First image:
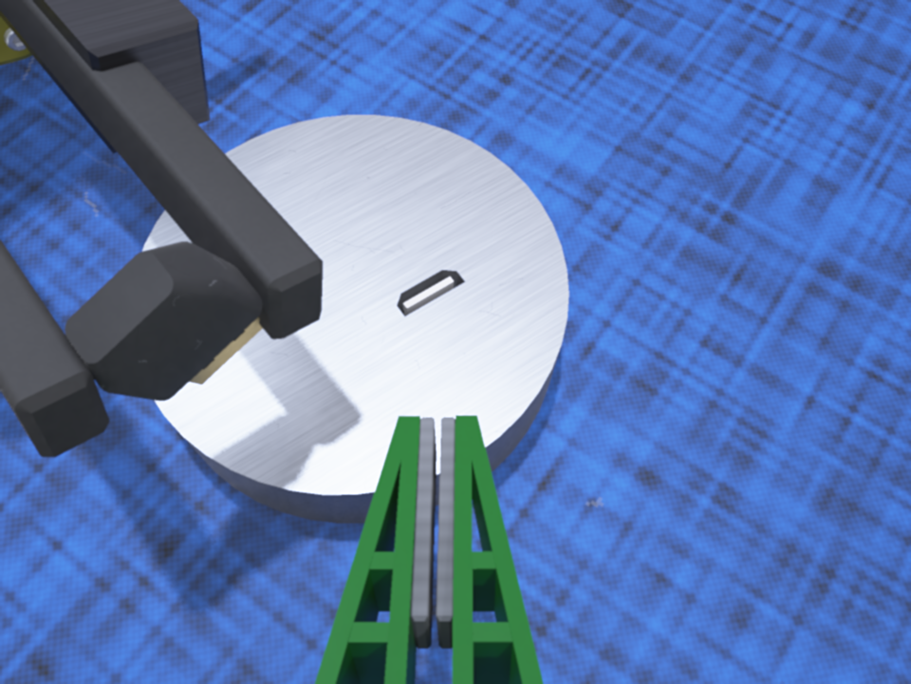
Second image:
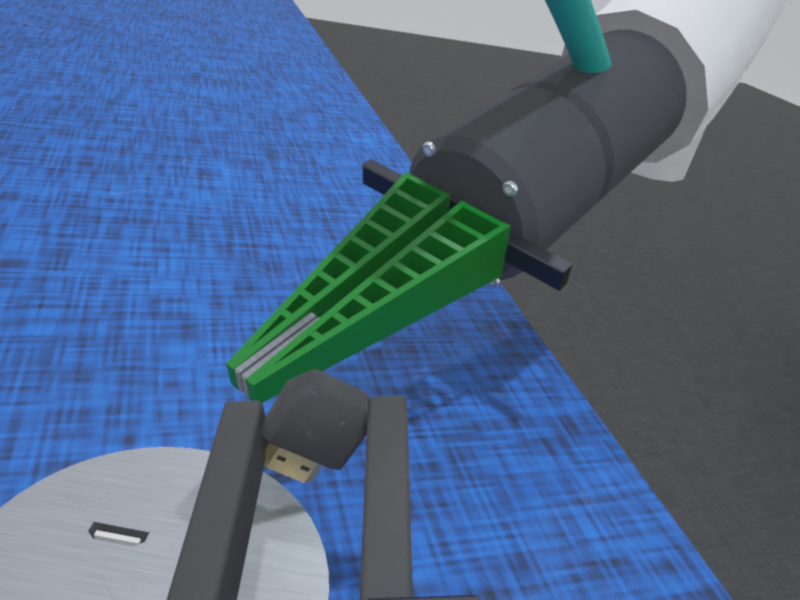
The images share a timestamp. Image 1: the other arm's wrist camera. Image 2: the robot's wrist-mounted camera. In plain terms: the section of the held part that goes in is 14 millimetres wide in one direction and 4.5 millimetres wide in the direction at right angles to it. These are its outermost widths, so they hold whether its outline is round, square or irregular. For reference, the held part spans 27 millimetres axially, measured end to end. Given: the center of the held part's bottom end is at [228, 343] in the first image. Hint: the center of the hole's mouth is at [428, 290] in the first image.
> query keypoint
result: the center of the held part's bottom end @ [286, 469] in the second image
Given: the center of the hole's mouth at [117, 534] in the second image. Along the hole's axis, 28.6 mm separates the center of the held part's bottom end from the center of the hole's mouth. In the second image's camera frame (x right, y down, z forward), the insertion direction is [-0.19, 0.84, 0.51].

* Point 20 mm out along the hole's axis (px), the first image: [426, 233]
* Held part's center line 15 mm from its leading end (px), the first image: [172, 324]
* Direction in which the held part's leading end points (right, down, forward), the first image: [0.21, 0.16, 0.96]
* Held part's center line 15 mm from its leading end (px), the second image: [315, 425]
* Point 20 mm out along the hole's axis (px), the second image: [114, 479]
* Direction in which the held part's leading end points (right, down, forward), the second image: [-0.52, 0.77, 0.38]
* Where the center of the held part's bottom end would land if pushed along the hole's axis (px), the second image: [275, 546]
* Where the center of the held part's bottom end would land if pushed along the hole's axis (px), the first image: [266, 412]

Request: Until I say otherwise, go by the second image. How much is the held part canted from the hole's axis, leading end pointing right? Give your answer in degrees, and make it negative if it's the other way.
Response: -21.0

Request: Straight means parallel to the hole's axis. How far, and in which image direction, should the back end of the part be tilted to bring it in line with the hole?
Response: 21.0° to the left

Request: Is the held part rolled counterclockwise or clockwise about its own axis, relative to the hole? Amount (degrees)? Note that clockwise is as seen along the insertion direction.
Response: 5.5 deg counterclockwise

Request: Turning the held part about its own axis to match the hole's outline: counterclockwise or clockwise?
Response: Clockwise

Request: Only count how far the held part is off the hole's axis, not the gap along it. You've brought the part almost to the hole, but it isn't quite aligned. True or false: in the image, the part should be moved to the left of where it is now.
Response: True

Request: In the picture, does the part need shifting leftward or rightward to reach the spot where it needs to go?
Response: It needs shifting leftward.

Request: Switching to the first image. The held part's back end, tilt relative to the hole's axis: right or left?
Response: Left

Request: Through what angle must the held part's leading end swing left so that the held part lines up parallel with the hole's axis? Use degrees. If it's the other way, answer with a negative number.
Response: 16.9
